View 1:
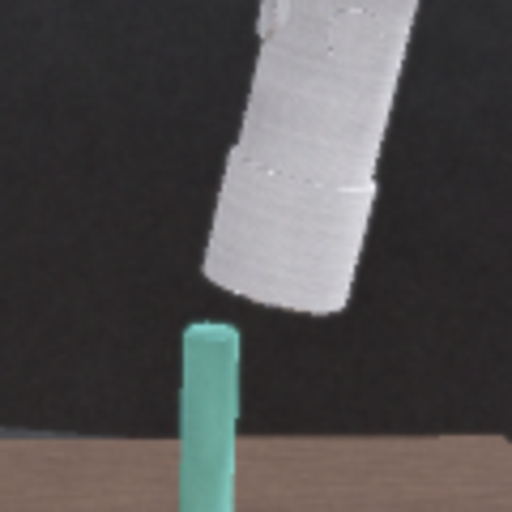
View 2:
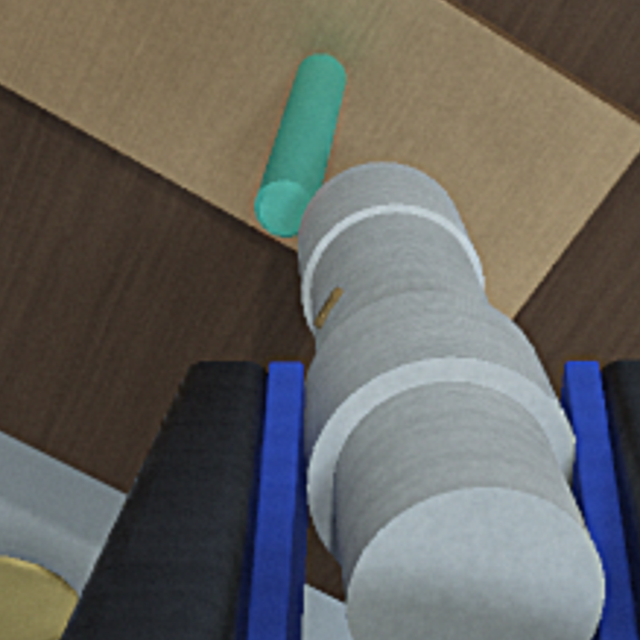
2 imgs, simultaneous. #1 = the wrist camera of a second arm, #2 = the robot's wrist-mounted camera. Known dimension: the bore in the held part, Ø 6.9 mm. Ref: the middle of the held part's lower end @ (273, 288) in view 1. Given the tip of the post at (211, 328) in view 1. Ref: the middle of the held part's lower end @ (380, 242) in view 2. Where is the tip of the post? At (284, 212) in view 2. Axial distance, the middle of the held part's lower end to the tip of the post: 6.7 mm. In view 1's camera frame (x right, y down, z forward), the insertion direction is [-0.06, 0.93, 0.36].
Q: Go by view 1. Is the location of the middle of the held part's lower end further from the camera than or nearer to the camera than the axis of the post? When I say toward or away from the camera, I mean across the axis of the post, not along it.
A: nearer

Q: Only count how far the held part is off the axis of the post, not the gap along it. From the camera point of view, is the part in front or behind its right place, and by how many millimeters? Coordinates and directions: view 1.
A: In front, 7.7 mm

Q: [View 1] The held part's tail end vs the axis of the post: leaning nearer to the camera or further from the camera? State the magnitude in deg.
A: 1 degree nearer

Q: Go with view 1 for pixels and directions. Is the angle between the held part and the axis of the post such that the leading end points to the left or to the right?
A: left
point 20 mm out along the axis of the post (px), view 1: (217, 155)
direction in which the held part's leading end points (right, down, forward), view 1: [-0.25, 0.90, 0.37]
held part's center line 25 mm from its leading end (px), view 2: (406, 339)
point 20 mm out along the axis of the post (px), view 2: (258, 305)
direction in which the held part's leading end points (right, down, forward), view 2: [-0.09, -0.43, 0.90]
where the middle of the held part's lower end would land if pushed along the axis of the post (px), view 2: (384, 213)
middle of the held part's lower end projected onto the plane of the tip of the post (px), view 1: (271, 347)

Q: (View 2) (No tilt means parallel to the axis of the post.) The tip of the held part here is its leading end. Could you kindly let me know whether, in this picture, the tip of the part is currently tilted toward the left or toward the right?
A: The tip is tilted toward the left.
